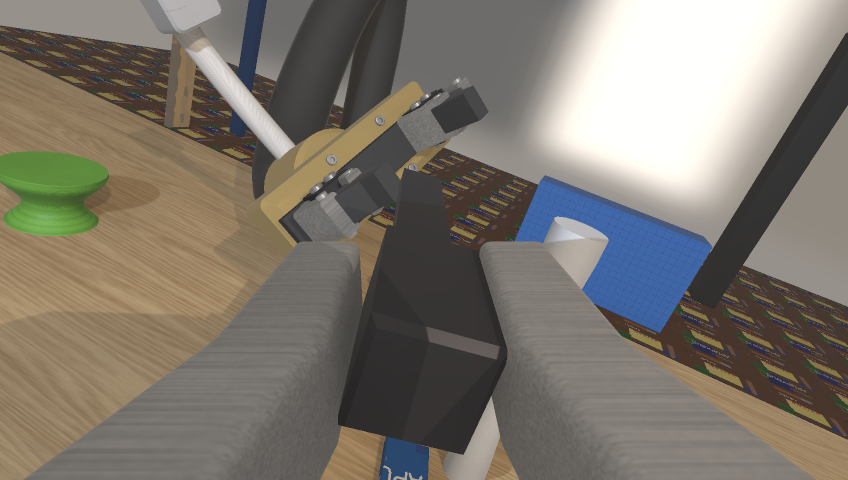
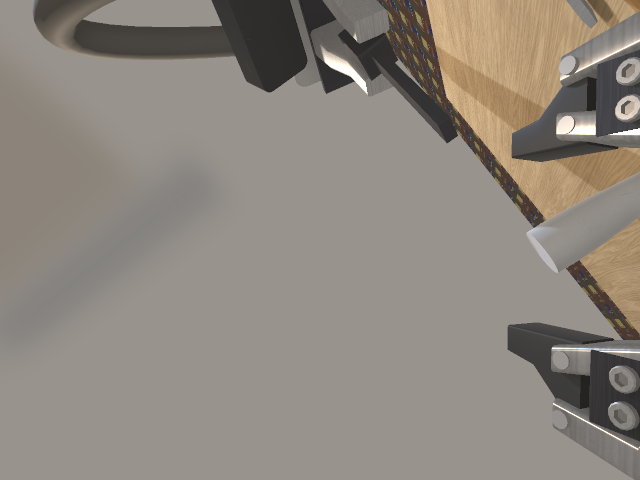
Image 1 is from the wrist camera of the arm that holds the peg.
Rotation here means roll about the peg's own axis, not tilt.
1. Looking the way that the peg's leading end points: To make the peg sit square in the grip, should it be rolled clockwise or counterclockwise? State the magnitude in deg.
Counterclockwise, 17°

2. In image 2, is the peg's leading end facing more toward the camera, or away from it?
Toward
